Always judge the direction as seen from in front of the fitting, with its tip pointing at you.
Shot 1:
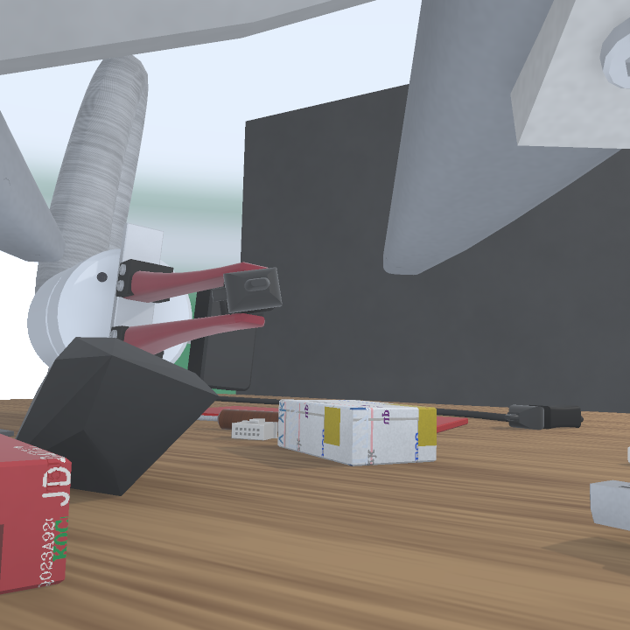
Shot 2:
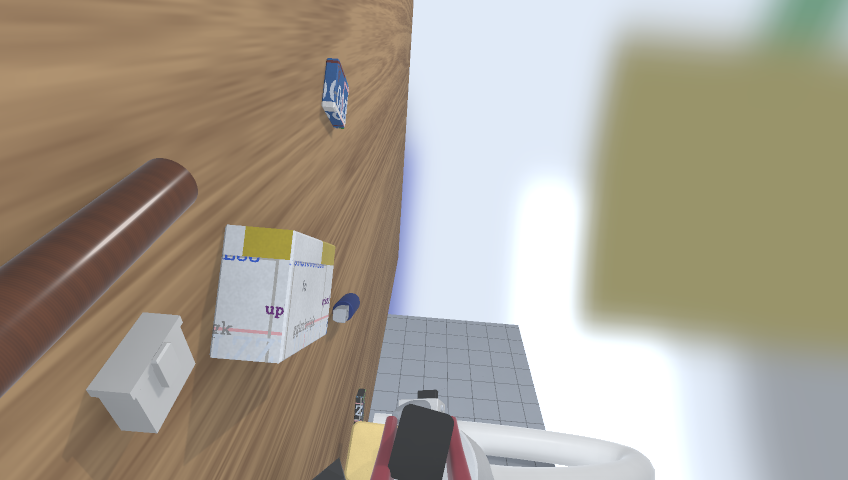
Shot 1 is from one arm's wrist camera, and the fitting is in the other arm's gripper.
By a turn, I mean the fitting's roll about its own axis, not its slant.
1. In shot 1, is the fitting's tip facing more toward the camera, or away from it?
Toward

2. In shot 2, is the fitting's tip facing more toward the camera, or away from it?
Away

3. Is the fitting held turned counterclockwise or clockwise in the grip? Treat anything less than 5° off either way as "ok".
Counterclockwise

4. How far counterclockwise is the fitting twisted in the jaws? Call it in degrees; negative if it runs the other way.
14.5
